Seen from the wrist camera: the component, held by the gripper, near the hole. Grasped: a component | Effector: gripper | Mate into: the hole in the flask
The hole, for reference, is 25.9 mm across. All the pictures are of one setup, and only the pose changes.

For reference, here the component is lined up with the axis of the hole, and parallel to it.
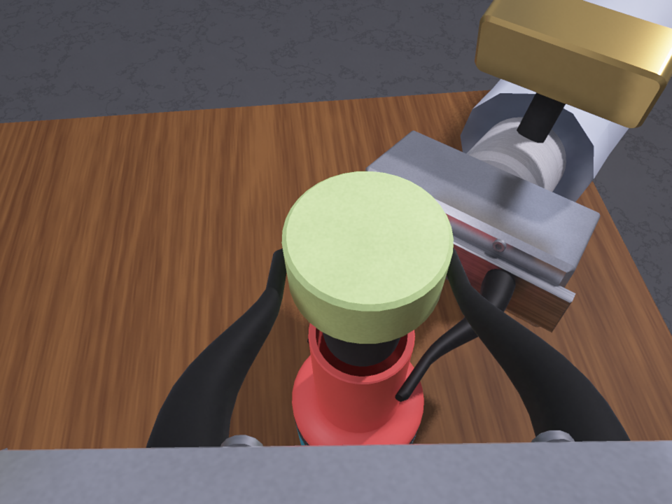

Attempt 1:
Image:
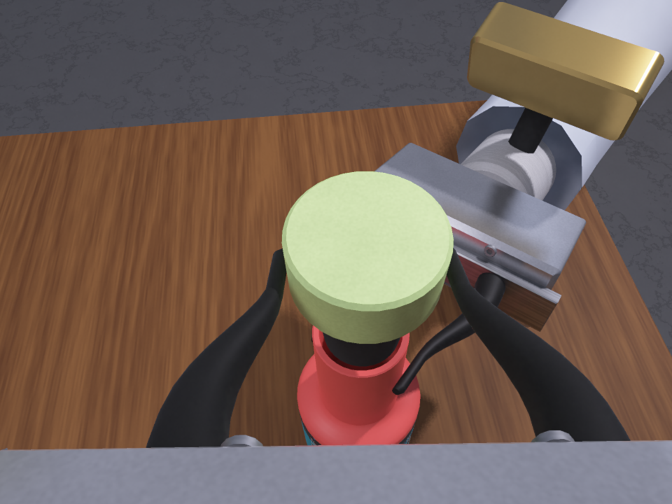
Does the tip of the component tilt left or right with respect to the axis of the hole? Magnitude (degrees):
1° left
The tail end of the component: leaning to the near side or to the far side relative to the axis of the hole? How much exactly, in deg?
1° to the near side
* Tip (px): (361, 330)
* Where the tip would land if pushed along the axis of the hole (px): (360, 351)
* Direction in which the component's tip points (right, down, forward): [0.01, 0.56, 0.83]
